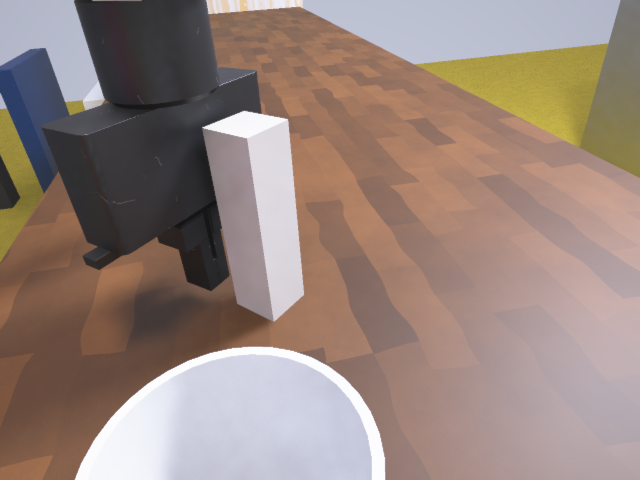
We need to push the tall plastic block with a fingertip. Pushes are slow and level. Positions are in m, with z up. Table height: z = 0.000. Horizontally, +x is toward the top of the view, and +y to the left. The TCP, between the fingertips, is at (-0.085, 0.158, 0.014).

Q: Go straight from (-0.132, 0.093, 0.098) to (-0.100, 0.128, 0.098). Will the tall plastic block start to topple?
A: Yes.
